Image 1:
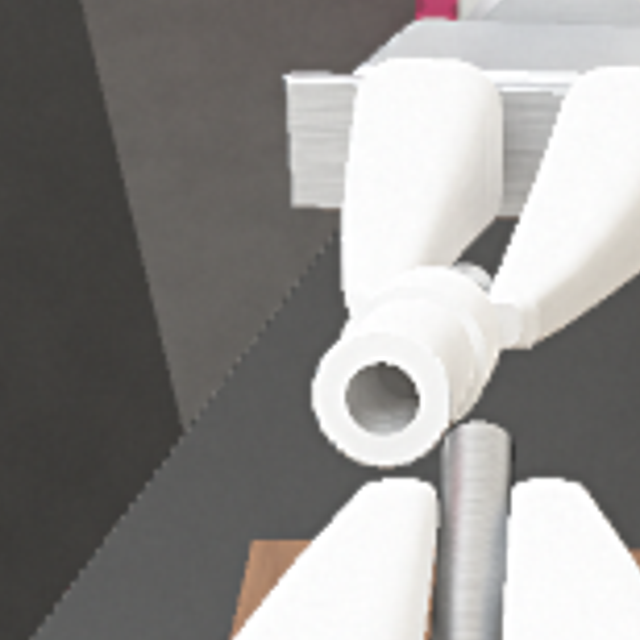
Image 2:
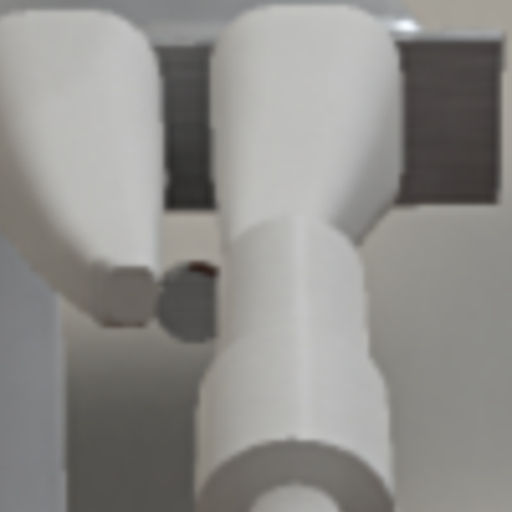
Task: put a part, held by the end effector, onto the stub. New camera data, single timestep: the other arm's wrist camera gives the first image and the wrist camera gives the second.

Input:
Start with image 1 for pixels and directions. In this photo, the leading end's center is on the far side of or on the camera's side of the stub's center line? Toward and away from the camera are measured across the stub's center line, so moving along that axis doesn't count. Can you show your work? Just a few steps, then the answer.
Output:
Leading end at (382, 399), stub at (479, 448)
Gap along the axis ≈ 4.3 mm
Pushed straight on, it lands at (378, 430)
Its miss has a component of 8.8 px towards the camera
Scale that way ≈ 7.57 px/mm
Offset = 8.8 / 7.57 = 1.2 mm
So: camera's side

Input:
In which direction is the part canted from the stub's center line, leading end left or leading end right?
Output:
left

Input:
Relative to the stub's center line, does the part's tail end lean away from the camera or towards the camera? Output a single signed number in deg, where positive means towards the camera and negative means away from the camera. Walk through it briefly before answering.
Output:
Leading end at (382, 399)
50 mm back along its center line: (446, 319)
If it were straight, that would be at (416, 109)
The difference has a component of 169.8 px away from the camera
At about 6.74 px/mm, that's 169.8 / 6.74 = 25.2 mm
Its tail end leans asin(25.2 / 50) = 30° that way, so its leading end points towards the camera
So: -30

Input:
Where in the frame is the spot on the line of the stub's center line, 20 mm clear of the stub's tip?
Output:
(486, 312)

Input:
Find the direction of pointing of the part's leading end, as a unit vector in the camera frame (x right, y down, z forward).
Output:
[-0.08, 0.28, -0.96]

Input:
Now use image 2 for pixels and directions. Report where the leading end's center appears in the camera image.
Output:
(291, 279)

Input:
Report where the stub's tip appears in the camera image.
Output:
(192, 307)

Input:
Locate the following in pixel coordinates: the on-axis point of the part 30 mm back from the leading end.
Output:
(294, 470)

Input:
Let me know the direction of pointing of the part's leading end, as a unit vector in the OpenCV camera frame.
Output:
[-0.03, -0.69, 0.73]

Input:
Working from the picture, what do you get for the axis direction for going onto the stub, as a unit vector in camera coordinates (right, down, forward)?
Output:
[-0.08, -0.21, 0.97]

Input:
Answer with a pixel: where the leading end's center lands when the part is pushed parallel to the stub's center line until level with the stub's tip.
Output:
(289, 279)

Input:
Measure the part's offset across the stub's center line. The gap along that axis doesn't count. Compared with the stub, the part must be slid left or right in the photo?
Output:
Left

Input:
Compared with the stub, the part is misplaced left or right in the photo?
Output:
Right

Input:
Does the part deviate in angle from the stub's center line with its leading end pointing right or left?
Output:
right

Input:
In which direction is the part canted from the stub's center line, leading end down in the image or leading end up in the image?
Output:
up

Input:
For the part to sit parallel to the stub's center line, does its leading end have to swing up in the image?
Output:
no
